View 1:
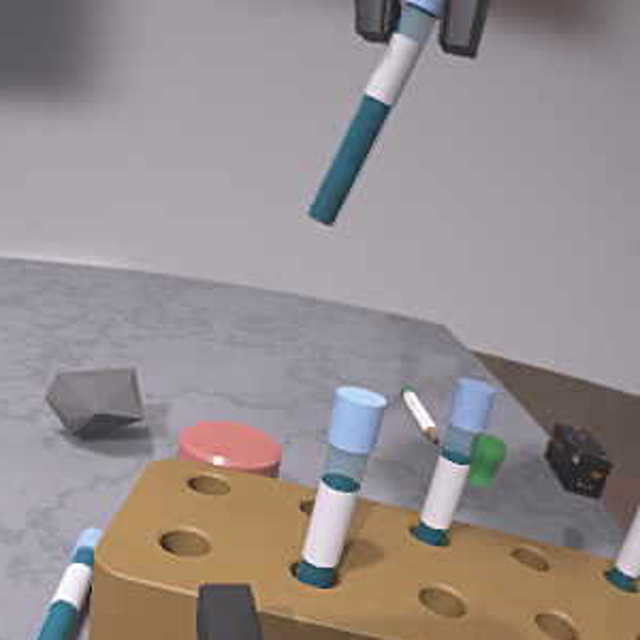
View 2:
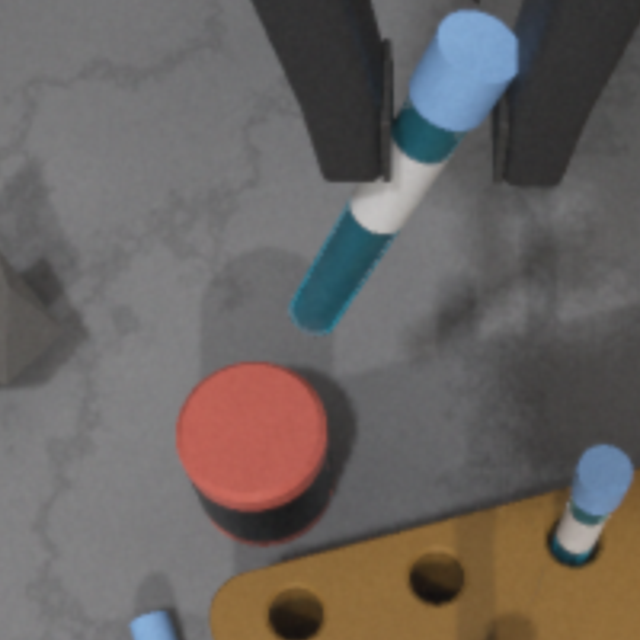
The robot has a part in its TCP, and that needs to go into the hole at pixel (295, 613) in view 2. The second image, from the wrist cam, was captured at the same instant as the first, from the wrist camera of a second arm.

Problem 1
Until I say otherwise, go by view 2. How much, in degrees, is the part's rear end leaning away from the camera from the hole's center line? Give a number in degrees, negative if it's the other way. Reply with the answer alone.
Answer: -6.7

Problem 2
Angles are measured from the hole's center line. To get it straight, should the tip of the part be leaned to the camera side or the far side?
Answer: Lean it 6.7° to the camera side.

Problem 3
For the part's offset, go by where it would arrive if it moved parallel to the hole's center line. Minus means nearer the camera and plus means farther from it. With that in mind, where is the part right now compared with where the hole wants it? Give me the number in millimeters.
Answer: +35.7 mm

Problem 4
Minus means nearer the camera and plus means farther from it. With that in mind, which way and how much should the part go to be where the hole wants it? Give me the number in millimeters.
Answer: -35.7 mm

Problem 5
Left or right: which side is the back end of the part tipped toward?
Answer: Right

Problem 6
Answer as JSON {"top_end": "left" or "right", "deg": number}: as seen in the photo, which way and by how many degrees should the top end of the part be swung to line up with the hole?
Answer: {"top_end": "left", "deg": 17.1}

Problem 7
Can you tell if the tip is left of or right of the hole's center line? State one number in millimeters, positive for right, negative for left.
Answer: +17.3

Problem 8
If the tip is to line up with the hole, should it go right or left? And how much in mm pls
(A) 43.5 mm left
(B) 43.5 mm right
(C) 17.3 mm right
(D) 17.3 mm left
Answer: D
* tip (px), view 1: (319, 219)
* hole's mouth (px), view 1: (209, 483)
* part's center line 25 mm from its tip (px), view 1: (353, 152)
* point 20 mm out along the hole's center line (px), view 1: (219, 424)
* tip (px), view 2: (312, 315)
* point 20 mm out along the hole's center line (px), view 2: (288, 593)
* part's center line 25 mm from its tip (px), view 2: (347, 257)
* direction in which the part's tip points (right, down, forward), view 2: [-0.28, 0.31, 0.91]
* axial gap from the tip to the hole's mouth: 83.0 mm
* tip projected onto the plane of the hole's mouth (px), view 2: (334, 465)
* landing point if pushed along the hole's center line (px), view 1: (277, 452)

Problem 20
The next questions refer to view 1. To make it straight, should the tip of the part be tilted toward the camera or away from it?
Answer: The tip should be tilted 8.2° toward the camera.

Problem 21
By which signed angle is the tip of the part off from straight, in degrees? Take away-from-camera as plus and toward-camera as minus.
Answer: +8.2°
